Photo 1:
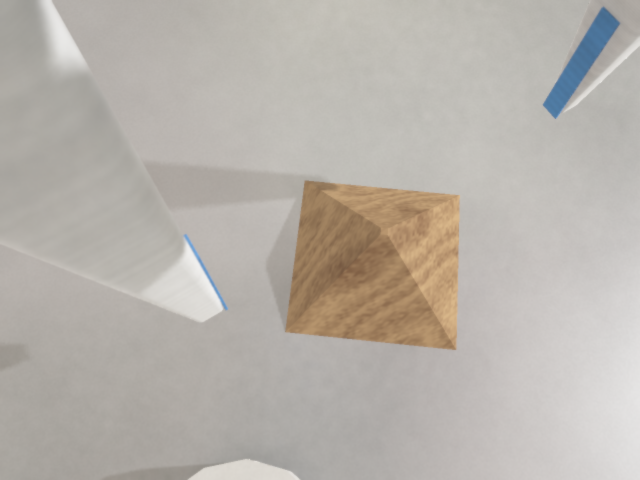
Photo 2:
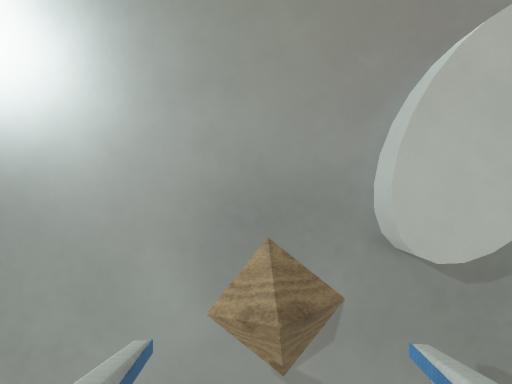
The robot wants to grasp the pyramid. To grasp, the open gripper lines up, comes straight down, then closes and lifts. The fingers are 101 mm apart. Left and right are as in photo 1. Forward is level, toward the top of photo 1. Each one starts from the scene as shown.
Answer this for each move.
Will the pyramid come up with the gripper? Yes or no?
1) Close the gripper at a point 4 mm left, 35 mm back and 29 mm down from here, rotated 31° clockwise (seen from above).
No
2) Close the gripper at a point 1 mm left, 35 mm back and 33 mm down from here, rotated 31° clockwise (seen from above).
No
